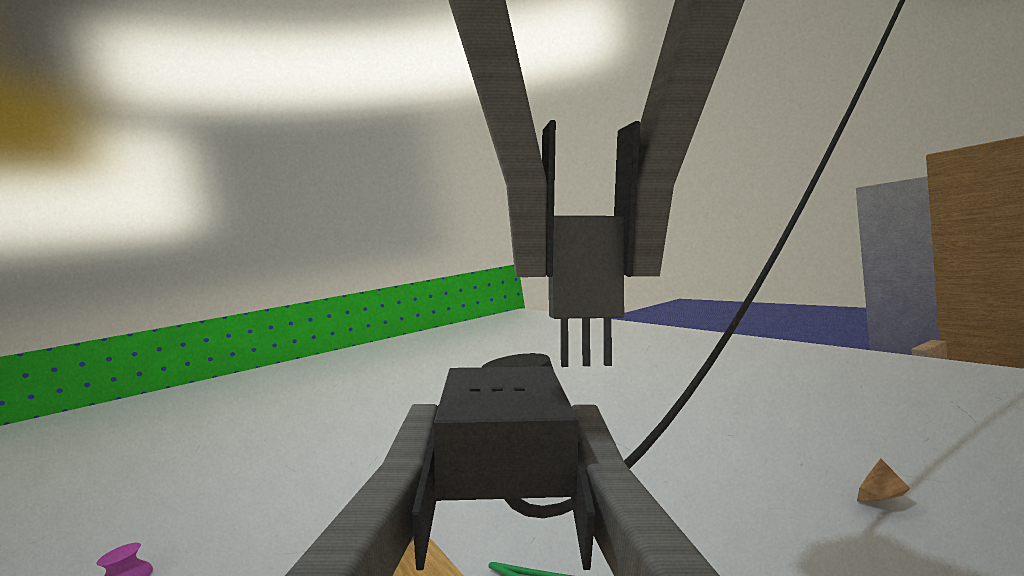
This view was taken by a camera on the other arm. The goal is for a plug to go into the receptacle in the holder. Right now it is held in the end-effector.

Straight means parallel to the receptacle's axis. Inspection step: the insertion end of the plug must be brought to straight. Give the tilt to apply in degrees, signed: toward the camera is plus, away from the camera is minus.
-6°
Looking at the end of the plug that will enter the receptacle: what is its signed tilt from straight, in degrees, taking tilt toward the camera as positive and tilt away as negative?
6°
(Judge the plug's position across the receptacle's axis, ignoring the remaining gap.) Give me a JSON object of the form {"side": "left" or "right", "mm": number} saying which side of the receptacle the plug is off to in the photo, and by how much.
{"side": "right", "mm": 20.3}
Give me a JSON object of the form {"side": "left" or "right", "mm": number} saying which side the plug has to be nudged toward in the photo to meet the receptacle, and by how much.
{"side": "left", "mm": 20.3}
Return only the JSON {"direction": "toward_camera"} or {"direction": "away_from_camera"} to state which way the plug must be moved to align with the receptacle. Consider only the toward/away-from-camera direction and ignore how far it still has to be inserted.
{"direction": "toward_camera"}
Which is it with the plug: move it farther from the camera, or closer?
Move it closer to the camera, 3.0 mm.
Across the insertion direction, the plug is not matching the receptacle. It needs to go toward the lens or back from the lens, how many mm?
Toward the lens, 3.0 mm.
